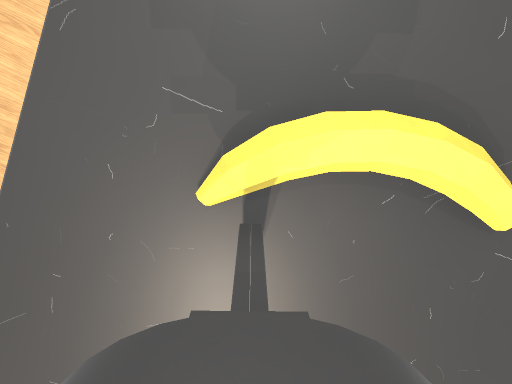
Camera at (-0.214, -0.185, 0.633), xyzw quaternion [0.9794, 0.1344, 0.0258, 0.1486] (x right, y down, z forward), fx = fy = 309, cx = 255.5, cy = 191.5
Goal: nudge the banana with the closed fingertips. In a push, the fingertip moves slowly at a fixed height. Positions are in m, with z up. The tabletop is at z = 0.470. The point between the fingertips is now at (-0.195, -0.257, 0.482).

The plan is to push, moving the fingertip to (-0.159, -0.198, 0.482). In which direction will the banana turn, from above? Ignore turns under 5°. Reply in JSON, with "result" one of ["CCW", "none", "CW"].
{"result": "CW"}
